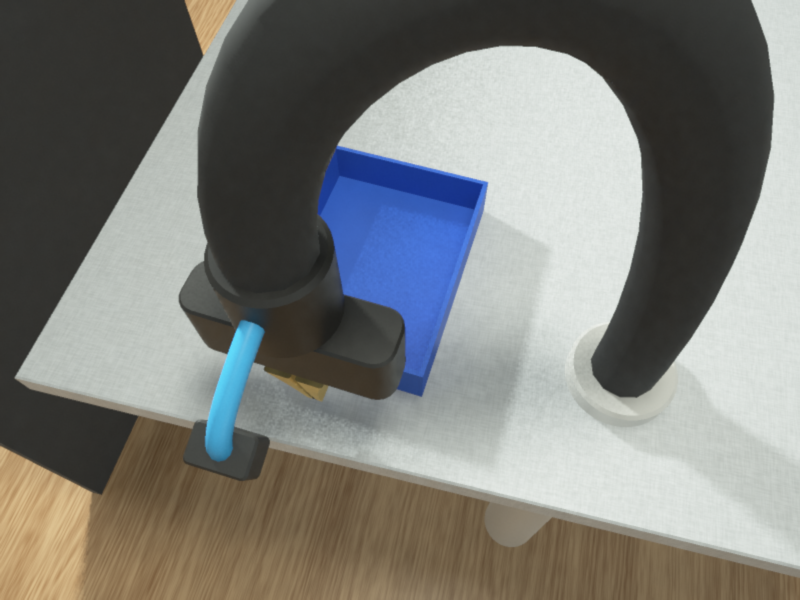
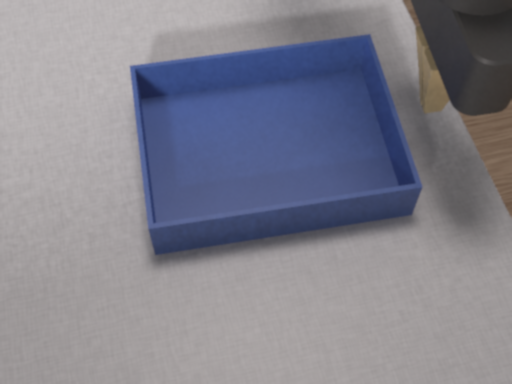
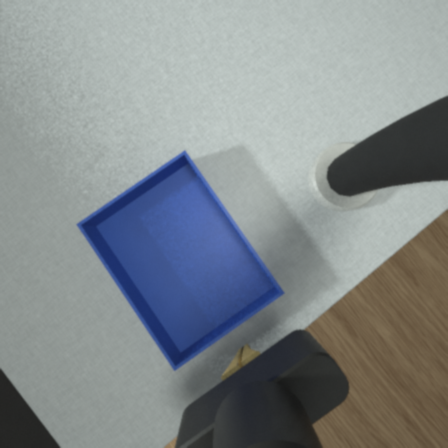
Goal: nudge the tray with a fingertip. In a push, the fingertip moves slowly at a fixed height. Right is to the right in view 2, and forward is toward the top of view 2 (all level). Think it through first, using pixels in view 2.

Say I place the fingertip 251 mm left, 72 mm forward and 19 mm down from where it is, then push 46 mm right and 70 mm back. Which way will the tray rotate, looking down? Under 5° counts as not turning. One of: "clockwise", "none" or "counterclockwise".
Center of mass: [267, 144]
Path: [139, 55] to [185, 118]
Looking along the push, its line passes 44 mm right of the center of mass.
Pushing on the right turns it counterclockwise.
Answer: counterclockwise
